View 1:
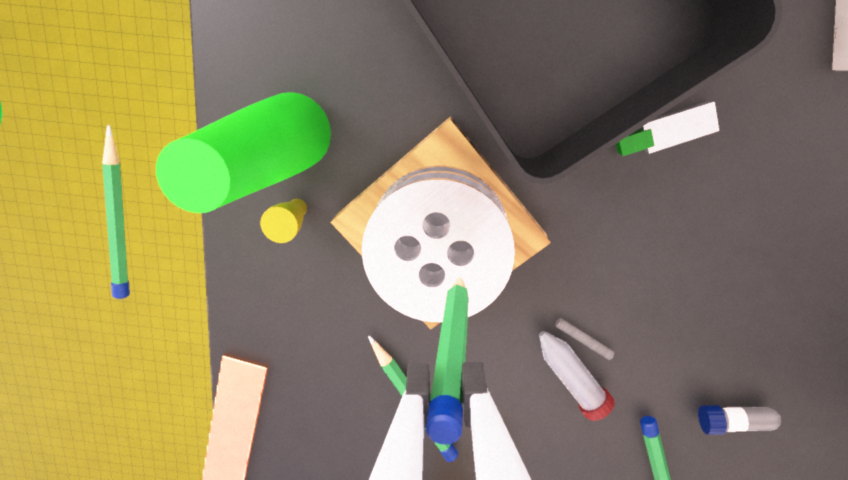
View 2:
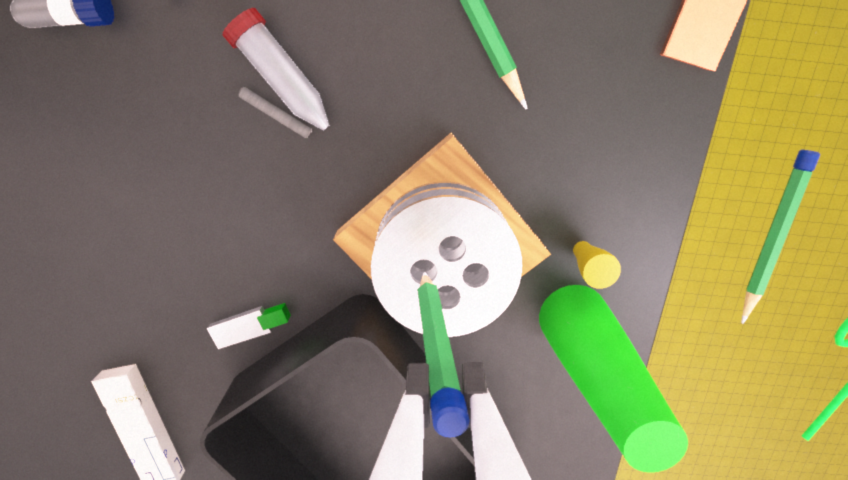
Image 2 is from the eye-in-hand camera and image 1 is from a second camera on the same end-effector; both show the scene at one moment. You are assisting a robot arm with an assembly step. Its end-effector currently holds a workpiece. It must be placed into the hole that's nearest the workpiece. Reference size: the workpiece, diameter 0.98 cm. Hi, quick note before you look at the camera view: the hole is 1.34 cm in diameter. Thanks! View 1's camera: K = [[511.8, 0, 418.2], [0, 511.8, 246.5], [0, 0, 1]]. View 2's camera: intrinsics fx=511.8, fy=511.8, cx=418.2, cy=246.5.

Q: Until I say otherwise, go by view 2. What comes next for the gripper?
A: Tilt the workpiece's back end 3° to the left, pivoting on its leading end. Move the workpiece 5.1 mm away from the viewer. Then push it straight in.
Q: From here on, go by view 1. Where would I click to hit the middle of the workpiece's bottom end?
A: [460, 274]
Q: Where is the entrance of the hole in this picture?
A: [460, 253]
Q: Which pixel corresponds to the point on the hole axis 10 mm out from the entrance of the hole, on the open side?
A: [460, 261]
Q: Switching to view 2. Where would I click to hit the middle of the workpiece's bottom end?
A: [424, 273]
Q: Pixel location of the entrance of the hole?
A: [423, 272]
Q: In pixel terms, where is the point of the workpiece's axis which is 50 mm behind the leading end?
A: [433, 325]
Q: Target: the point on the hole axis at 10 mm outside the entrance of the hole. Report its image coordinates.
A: [424, 280]
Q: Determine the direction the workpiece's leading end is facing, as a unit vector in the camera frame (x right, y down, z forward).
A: [-0.06, -0.33, 0.94]
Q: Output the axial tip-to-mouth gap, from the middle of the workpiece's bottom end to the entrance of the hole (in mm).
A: 14.0 mm
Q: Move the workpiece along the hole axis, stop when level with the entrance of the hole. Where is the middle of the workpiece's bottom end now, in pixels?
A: [424, 262]
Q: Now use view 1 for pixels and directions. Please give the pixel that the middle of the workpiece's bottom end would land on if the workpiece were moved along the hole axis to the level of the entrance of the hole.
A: [460, 263]
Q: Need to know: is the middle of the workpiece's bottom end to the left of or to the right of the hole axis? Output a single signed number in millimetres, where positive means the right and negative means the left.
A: -0.3
